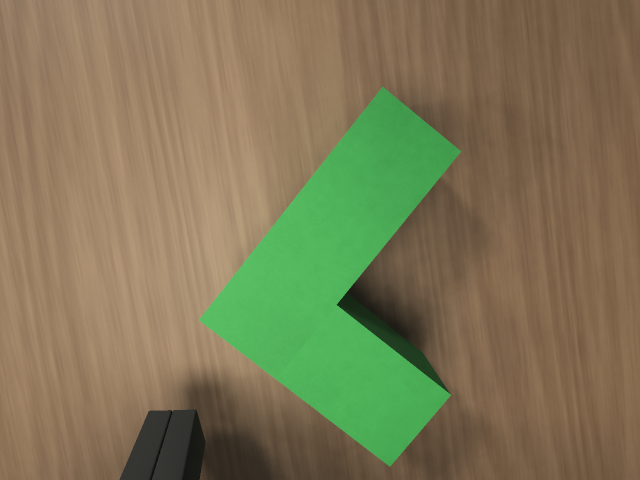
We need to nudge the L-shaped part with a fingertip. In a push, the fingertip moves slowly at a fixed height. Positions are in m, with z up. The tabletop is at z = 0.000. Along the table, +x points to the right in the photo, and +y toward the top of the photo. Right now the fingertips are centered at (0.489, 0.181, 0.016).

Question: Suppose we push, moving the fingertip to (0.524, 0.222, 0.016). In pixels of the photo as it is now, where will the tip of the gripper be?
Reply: (291, 291)

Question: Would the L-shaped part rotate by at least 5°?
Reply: Yes.

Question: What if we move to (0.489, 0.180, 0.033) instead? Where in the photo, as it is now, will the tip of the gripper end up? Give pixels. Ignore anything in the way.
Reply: (157, 467)

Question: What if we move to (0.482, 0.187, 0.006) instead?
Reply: (164, 394)
